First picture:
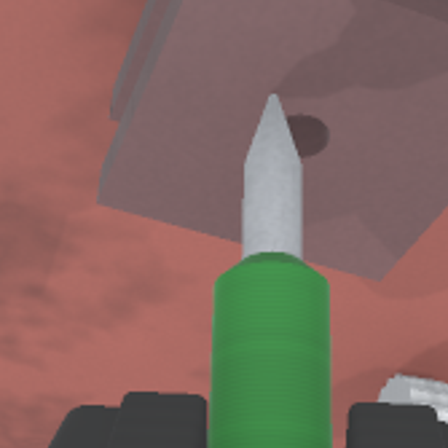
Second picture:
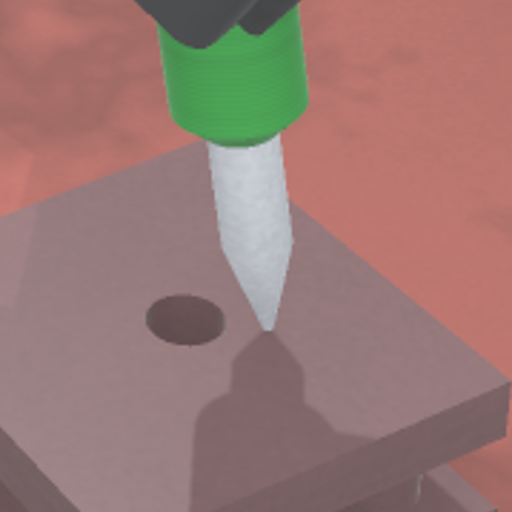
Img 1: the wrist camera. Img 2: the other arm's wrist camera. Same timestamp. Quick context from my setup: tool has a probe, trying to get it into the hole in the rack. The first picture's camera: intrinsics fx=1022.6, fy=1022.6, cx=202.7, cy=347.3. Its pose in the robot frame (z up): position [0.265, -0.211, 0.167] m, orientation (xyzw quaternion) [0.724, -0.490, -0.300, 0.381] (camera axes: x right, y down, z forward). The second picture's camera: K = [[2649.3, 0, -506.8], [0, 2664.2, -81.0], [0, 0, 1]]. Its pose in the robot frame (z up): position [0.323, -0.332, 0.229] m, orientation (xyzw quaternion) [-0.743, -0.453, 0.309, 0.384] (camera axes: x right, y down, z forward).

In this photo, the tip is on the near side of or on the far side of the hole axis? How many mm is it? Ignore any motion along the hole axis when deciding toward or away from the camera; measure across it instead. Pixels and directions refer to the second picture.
near side, 0.4 mm

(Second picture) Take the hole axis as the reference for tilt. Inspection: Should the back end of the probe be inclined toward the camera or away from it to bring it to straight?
The back end should be inclined 3.4° toward the camera.

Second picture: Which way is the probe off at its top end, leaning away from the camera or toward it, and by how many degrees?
Away from the camera, 3.4°
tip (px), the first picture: (273, 96)
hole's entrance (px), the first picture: (299, 136)
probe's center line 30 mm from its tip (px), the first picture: (270, 417)
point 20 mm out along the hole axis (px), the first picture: (296, 316)
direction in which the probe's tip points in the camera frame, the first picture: [0.04, -0.92, 0.40]
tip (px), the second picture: (268, 327)
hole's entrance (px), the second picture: (185, 320)
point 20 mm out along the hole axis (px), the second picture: (192, 93)
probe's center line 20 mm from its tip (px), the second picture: (236, 89)
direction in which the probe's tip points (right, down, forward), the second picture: [0.23, 0.88, 0.42]
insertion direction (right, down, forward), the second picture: [0.11, 0.85, 0.51]
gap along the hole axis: 0.2 mm
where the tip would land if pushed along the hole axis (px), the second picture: (268, 330)
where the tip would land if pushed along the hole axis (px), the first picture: (273, 94)

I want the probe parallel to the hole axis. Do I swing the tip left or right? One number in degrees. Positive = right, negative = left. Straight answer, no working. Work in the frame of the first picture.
+1.0
